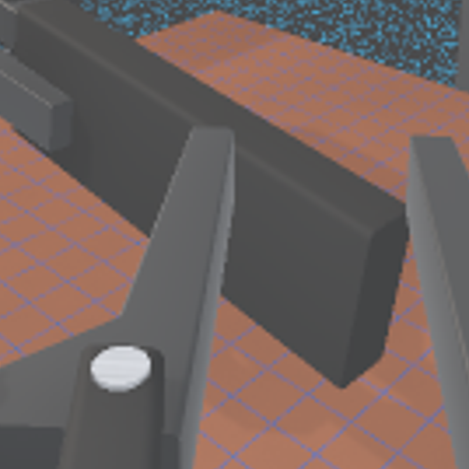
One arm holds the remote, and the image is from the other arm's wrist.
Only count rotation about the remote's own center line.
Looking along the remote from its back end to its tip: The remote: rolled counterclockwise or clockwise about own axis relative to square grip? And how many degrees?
0.0 degrees
